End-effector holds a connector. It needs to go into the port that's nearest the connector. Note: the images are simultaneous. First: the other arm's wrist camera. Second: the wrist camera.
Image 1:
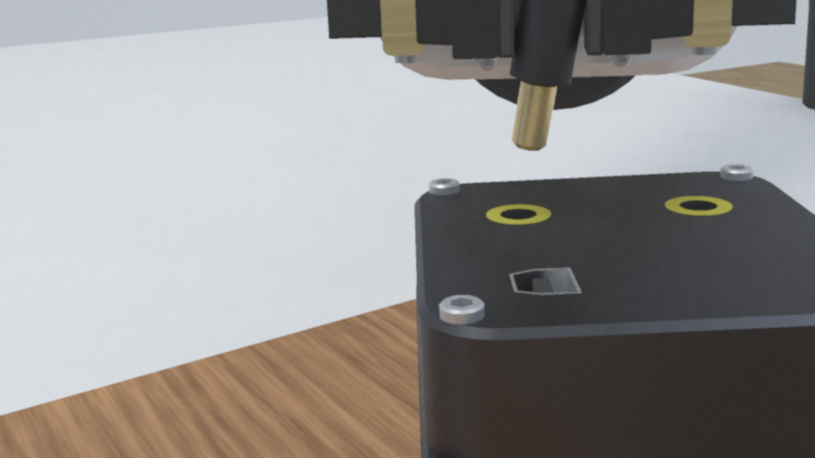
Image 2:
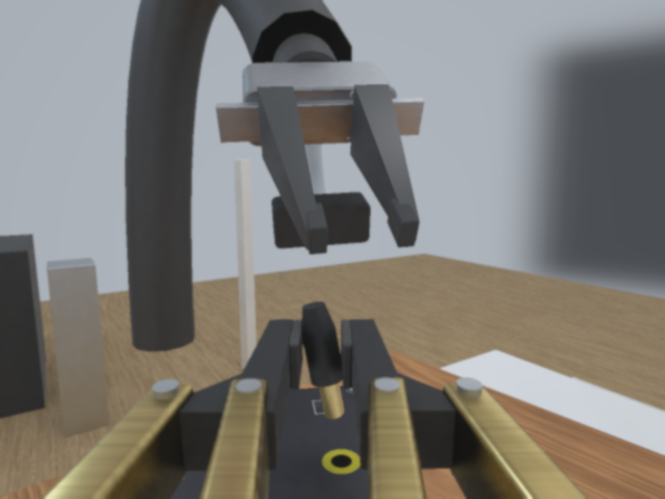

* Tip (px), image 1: (527, 147)
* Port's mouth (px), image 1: (518, 214)
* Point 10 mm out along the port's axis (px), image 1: (517, 154)
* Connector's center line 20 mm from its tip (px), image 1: (550, 18)
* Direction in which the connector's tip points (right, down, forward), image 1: [-0.12, 0.93, 0.33]
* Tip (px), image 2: (334, 415)
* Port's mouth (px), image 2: (341, 461)
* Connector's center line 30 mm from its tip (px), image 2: (314, 312)
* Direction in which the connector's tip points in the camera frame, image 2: [0.18, 0.97, 0.16]
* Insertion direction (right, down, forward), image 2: [0.00, 0.99, 0.15]
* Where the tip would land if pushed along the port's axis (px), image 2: (335, 454)
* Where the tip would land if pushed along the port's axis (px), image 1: (528, 219)

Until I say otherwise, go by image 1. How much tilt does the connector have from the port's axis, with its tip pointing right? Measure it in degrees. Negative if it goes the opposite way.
-10

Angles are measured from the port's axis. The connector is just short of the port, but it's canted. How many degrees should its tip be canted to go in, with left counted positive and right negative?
-10°

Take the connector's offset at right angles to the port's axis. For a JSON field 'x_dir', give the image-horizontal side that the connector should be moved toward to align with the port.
left

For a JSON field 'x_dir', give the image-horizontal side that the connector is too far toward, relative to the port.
right

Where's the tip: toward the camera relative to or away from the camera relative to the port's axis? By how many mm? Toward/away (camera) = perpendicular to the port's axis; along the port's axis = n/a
Toward, 2.9 mm
